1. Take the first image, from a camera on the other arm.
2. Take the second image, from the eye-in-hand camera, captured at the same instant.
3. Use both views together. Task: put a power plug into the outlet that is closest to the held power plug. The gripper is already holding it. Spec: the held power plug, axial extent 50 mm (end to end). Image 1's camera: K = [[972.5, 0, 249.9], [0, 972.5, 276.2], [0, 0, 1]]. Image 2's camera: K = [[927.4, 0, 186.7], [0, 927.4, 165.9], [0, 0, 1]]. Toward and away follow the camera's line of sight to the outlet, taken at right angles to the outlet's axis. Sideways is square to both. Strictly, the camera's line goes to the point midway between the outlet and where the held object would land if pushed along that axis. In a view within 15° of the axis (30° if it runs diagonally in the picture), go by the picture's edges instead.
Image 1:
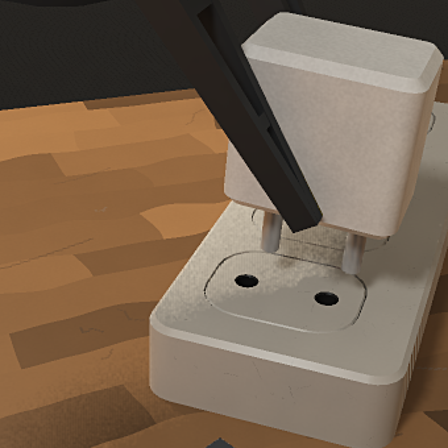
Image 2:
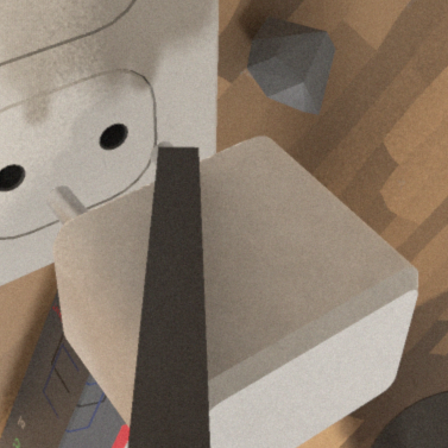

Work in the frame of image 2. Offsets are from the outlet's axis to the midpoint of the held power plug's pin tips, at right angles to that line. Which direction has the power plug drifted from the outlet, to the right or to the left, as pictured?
It has drifted to the right.

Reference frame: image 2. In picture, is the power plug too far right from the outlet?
Yes

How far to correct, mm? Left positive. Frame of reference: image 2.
4.5 mm

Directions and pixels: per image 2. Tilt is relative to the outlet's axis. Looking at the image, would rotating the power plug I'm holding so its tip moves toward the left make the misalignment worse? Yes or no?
Yes

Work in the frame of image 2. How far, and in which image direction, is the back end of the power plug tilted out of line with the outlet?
2° to the right
